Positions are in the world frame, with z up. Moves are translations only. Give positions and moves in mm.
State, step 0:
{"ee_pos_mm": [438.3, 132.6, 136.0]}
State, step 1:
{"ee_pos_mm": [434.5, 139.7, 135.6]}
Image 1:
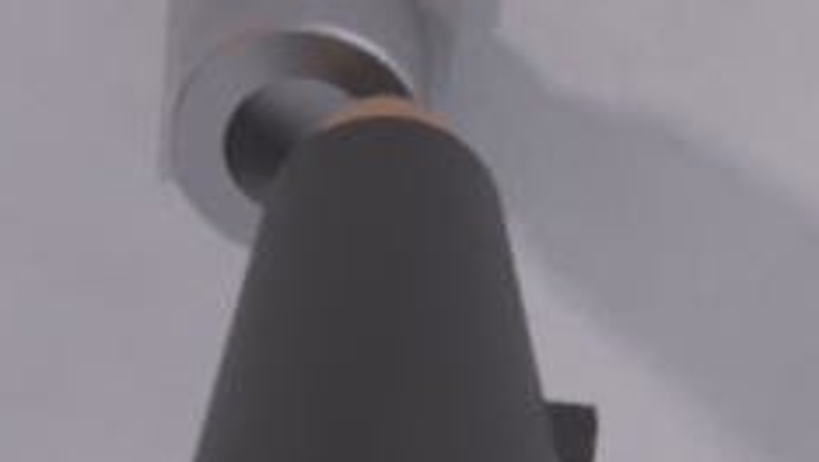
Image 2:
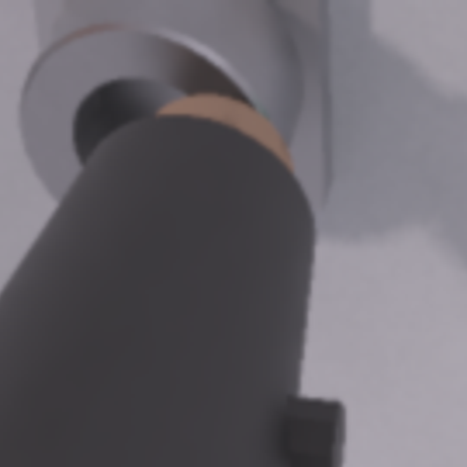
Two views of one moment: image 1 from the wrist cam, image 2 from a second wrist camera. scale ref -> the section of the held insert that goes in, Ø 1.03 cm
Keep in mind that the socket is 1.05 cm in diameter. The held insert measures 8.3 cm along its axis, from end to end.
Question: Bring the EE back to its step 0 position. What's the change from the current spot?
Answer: [3.8, -7.1, 0.4]
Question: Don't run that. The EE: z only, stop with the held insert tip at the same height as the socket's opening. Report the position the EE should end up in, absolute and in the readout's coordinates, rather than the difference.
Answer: [434.5, 139.7, 132.2]
